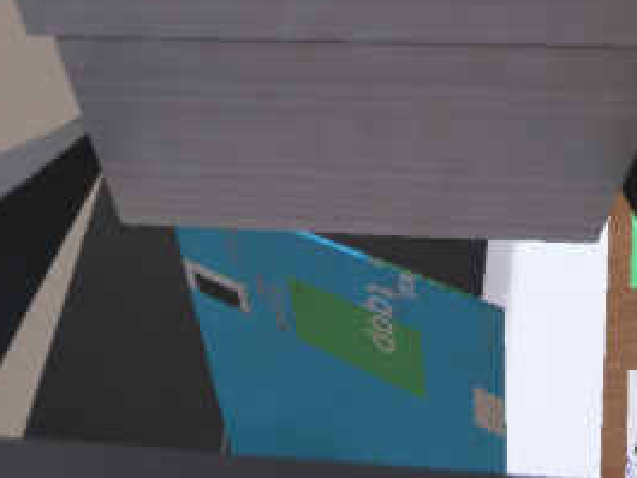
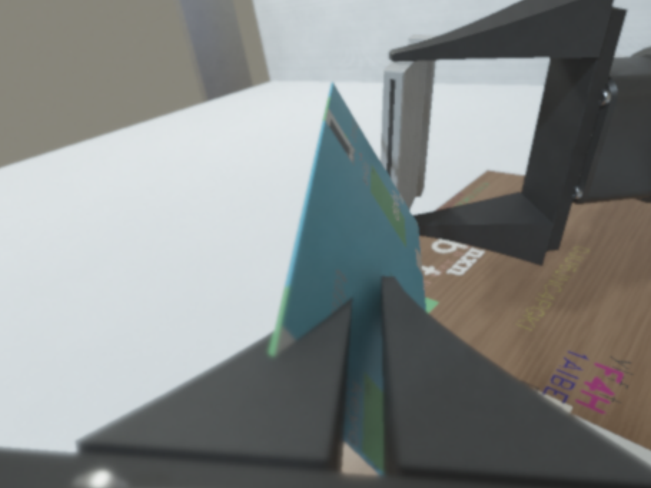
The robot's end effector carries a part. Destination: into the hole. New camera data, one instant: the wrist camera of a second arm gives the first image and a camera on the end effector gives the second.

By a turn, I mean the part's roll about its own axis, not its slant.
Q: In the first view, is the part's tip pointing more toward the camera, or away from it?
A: Toward
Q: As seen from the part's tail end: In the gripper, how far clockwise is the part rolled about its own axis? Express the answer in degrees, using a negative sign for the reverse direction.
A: -29
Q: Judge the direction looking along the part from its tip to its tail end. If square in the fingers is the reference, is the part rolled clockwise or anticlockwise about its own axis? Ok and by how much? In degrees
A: Clockwise, 29°
